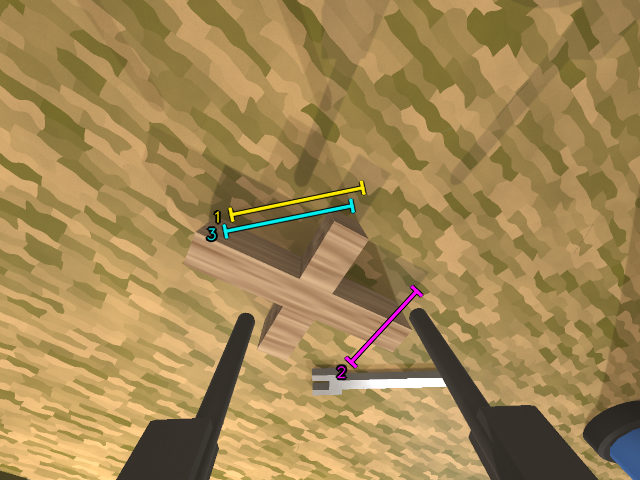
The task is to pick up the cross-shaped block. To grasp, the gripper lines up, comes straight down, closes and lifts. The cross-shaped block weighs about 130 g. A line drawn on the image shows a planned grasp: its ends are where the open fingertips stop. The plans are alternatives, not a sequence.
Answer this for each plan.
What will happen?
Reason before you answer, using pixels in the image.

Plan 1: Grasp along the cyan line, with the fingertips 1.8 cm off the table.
Open fingertips: (225, 231) and (352, 205)
Way in: a finger hits the cross-shaped block at (204, 238).
Answer: A finger hits the cross-shaped block on the way in.

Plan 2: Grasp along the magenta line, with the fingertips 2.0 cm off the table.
Open fingertips: (351, 362) and (416, 291)
Way in: clear.
The fingers overlap it by 1.3 cm from their tips.
Width at the pads: 2.5 cm
Once gripped, the pads press on it head-on.
Weight: about 130 g
Center of mass: (307, 286), 7.2 cm horizontally from the middle of where it's gripped
The pads can hold that.
Answer: It's held firmly, and lifts cleanly.
